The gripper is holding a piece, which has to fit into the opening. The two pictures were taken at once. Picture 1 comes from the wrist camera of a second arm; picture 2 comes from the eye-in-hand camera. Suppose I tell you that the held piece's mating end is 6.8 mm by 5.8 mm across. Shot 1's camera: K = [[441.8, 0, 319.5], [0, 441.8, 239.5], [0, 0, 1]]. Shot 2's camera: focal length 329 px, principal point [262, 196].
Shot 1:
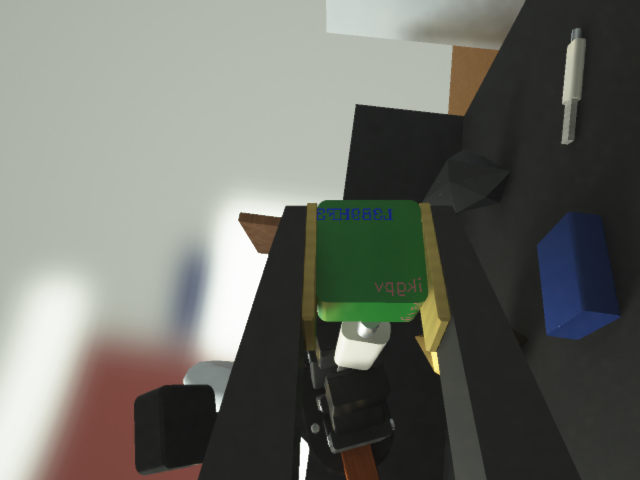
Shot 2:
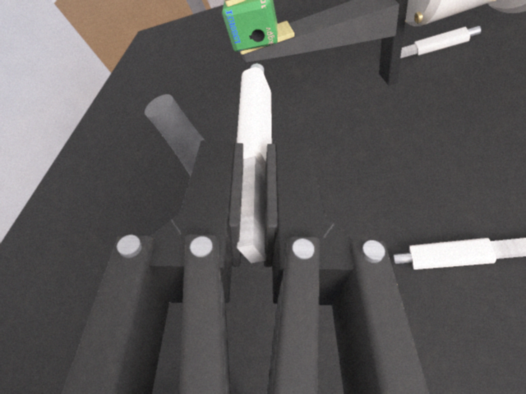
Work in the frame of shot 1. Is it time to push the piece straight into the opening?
No. Roll the piece 8 degrees clockwise, as seen from its tail end. Then push it straight in.
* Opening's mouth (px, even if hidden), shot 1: [379, 288]
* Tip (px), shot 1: [370, 318]
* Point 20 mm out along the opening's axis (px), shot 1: [371, 312]
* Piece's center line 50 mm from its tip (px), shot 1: [354, 355]
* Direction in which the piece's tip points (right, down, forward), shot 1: [0.02, -0.44, -0.90]
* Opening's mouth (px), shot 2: [258, 35]
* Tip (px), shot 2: [256, 69]
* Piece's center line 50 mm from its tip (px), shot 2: [254, 158]
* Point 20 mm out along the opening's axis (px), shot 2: [257, 61]
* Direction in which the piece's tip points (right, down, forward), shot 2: [0.00, -0.80, 0.60]
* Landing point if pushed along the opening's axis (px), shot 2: [258, 35]
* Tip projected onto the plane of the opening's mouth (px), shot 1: [379, 288]
